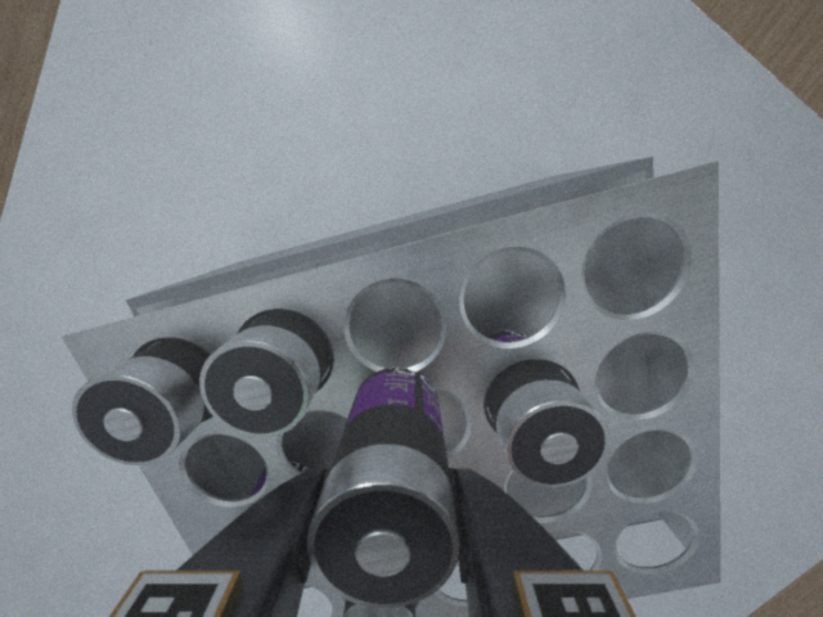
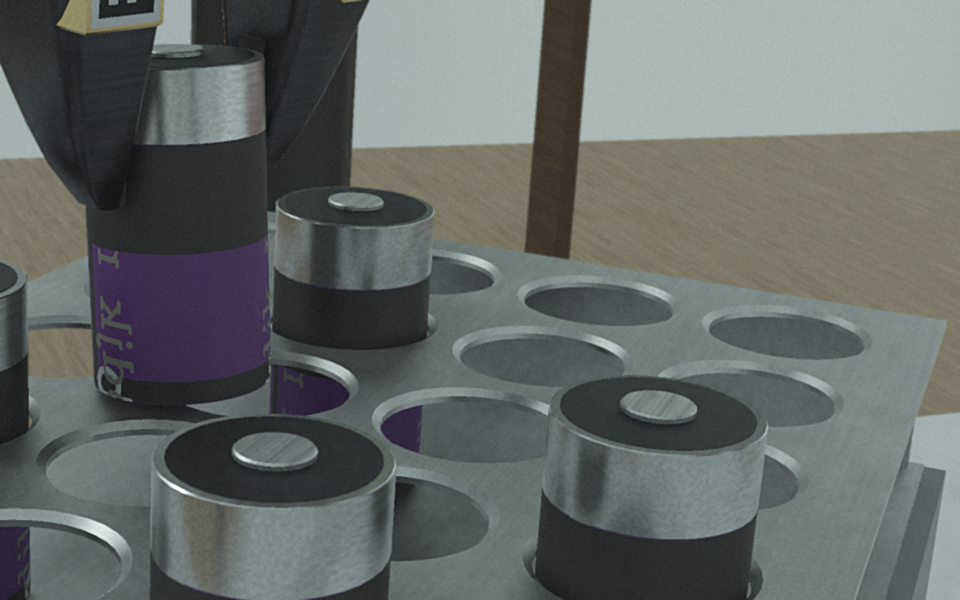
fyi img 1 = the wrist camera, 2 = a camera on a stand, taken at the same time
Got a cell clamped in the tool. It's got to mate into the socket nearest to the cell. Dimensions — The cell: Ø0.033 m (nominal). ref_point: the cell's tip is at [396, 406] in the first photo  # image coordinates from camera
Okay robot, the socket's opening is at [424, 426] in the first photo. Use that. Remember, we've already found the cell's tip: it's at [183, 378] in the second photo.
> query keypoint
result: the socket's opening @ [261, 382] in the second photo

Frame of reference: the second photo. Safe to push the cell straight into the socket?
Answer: Not yet. Tilt the cell's rear end 3° right and 2° toward the camera, pivoting on its tip. Shift the cell 14.6 mm right and 1.6 mm away from the camera. Then slide it straight in.
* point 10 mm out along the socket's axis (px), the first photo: [425, 443]
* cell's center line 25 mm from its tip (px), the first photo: [392, 446]
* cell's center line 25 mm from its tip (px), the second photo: [178, 249]
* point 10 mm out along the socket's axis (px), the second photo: [262, 333]
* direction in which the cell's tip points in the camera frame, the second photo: [-0.01, 0.96, 0.27]
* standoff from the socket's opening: 1.1 mm
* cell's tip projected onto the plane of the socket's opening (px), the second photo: [183, 384]
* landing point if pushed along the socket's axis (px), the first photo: [396, 404]
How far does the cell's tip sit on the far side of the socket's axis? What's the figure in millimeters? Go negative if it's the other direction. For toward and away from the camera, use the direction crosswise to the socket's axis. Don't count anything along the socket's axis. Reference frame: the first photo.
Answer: -9.9
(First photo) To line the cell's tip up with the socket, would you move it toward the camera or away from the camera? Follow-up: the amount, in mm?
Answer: 9.9 mm away
